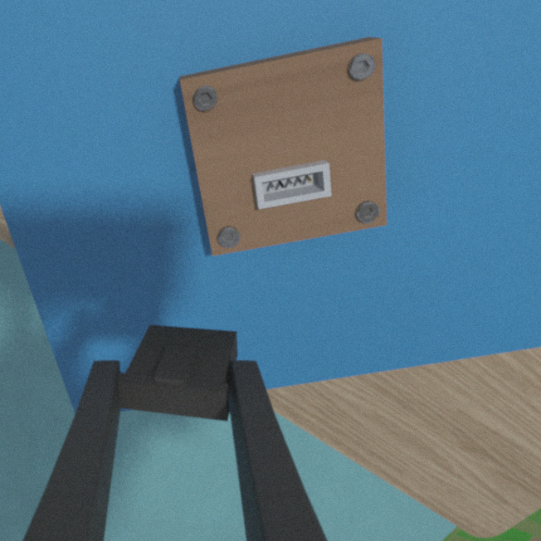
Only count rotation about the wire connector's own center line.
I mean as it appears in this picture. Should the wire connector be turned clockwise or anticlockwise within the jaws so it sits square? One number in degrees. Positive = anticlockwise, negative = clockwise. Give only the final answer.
-5
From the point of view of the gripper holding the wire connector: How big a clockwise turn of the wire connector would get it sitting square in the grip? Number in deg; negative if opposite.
5
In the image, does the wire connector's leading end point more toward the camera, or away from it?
Away
